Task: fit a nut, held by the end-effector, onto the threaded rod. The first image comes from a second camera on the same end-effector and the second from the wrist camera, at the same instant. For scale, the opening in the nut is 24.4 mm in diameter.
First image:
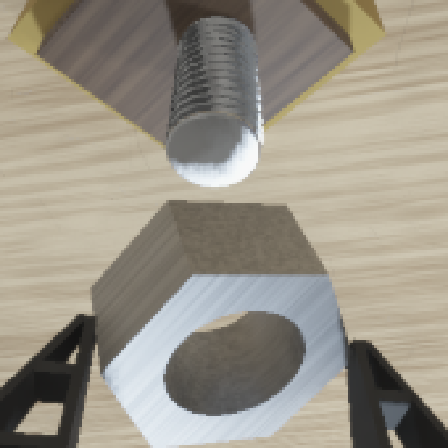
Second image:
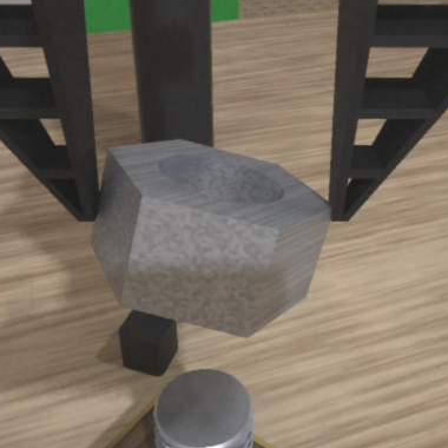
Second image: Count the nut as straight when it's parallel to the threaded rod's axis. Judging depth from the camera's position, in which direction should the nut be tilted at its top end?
Toward the camera's position
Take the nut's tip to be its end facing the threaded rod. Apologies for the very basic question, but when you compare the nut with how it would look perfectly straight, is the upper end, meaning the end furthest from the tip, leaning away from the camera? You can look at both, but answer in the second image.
Yes
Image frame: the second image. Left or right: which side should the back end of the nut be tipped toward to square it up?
Left
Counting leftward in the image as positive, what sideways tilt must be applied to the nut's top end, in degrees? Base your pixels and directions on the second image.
15°
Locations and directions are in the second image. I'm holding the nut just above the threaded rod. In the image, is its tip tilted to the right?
No
